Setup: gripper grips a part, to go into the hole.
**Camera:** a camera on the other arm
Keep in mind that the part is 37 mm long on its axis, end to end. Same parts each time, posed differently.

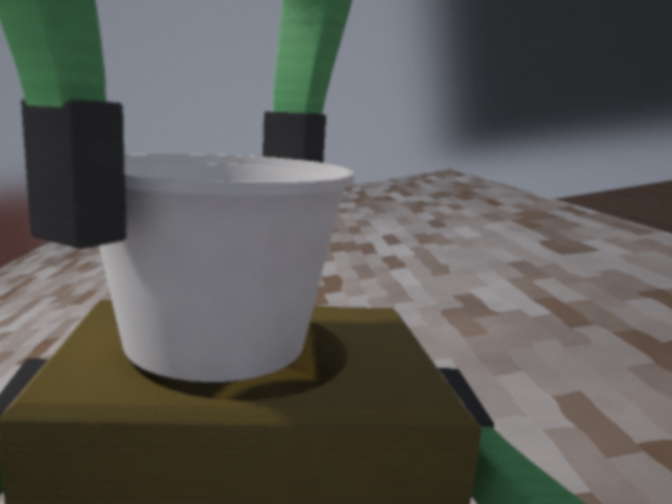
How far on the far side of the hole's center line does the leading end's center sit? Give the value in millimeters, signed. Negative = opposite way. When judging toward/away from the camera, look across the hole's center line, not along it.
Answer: -1.9
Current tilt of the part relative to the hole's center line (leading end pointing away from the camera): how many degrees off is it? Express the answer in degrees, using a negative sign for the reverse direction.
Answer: 0.0
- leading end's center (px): [214, 339]
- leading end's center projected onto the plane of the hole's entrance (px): [214, 349]

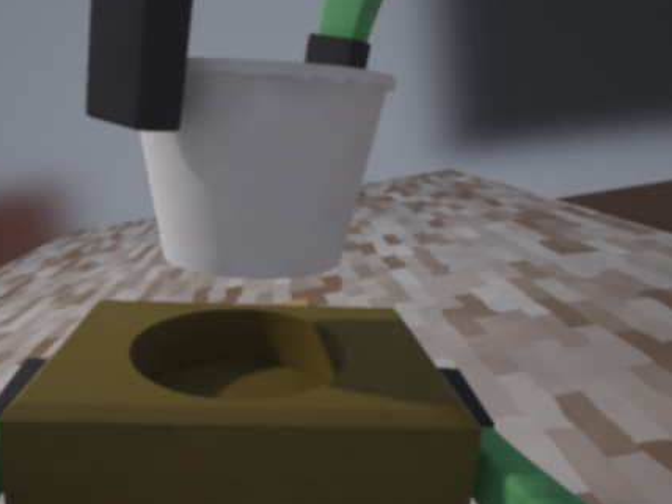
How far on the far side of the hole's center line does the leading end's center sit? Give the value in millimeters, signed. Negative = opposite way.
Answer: 3.1
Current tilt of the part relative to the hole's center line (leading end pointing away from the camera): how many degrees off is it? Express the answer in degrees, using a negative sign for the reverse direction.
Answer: -0.3
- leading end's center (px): [253, 254]
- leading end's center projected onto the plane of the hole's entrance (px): [250, 340]

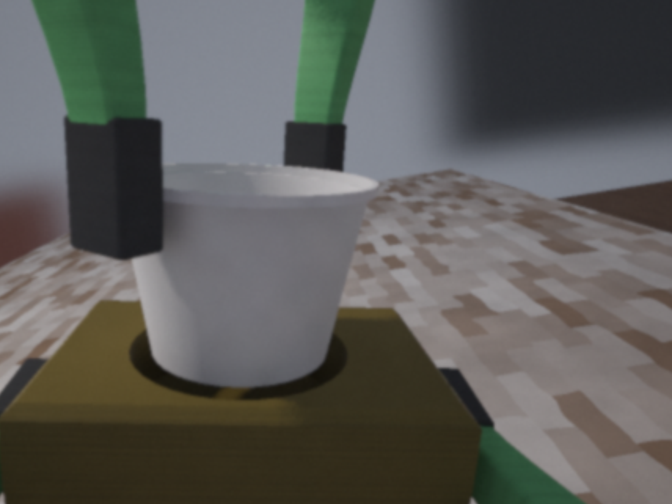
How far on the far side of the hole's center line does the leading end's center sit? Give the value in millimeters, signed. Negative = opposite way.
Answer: 0.0
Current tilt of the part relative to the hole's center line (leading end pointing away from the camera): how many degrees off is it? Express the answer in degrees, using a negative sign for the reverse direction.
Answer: 0.0
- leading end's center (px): [240, 345]
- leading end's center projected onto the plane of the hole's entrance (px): [240, 346]

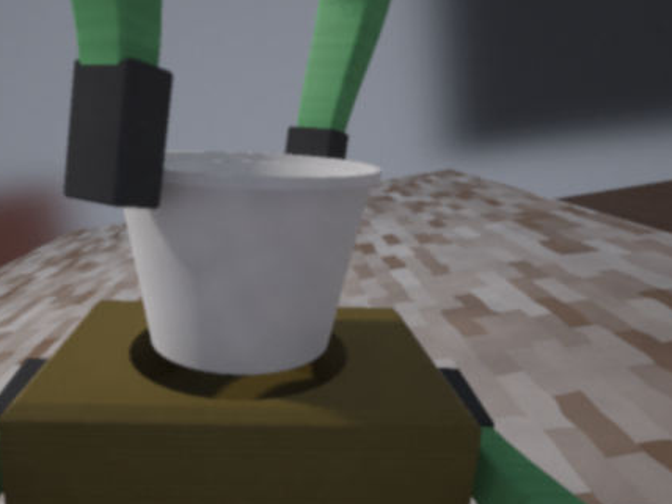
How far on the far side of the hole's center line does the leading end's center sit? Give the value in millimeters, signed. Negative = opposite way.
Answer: -0.8
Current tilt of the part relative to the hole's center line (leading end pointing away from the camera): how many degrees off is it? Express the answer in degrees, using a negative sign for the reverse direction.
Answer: -0.1
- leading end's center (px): [240, 334]
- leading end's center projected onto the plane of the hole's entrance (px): [240, 347]
